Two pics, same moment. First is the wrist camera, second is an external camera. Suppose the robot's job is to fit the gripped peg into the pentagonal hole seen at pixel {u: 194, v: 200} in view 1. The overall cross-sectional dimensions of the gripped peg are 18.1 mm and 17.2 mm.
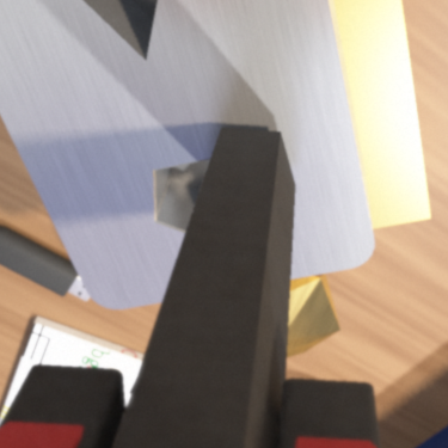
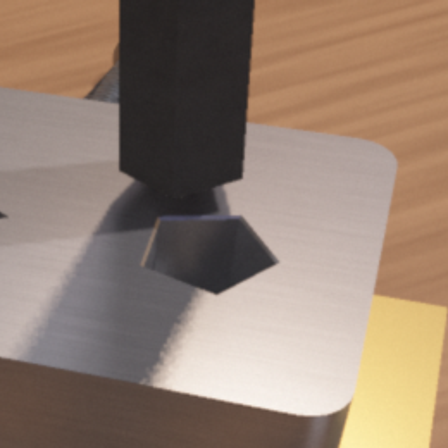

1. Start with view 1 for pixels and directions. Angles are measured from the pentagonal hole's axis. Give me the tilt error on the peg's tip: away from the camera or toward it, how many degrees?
Away from the camera, 5°

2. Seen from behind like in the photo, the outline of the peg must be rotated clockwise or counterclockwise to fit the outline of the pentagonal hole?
counterclockwise

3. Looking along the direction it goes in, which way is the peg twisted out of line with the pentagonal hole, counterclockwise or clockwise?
It's twisted 16° clockwise out of line.

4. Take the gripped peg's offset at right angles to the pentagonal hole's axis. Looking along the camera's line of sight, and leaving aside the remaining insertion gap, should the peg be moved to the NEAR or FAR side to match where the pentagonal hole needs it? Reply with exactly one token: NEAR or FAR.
FAR

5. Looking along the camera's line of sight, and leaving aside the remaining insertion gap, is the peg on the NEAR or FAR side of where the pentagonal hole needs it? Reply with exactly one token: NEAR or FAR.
NEAR

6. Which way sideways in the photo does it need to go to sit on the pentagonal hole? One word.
left
